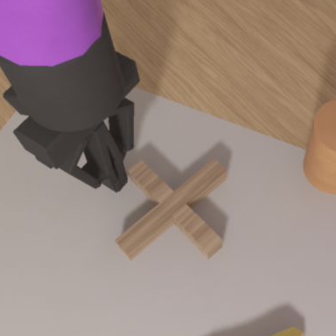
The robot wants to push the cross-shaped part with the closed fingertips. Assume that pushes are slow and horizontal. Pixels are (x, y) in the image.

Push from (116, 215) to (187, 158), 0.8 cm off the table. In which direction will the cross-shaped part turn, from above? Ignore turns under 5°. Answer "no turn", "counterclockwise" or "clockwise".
clockwise
